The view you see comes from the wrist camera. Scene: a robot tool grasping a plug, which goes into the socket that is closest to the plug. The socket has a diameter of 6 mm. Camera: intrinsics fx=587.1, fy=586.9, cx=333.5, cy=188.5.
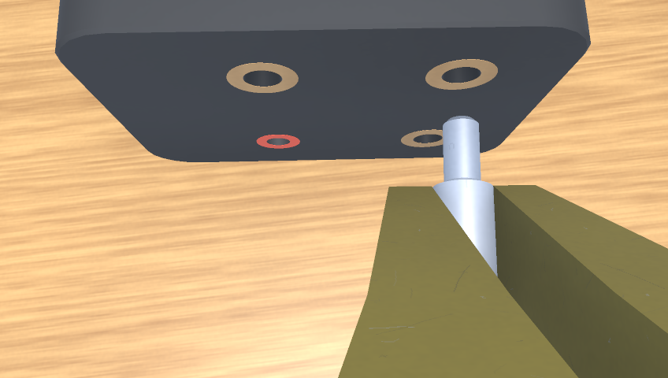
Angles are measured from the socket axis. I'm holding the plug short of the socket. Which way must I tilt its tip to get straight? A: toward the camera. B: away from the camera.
A
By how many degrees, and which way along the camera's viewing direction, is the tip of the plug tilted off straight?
3° away from the camera
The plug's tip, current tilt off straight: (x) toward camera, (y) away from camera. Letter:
y
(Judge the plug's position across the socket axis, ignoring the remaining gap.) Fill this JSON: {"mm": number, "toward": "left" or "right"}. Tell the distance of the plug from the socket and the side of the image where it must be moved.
{"mm": 0.7, "toward": "right"}
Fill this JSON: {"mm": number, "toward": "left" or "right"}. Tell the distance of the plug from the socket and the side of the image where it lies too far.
{"mm": 0.7, "toward": "left"}
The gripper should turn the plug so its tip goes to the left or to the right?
So the tip goes to the left.
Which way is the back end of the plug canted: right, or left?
It's canted left.
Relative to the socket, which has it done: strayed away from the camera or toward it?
away
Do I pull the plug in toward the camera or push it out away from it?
Pull it in toward the camera, 2.8 mm.
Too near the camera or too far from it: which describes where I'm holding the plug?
Too far from it.
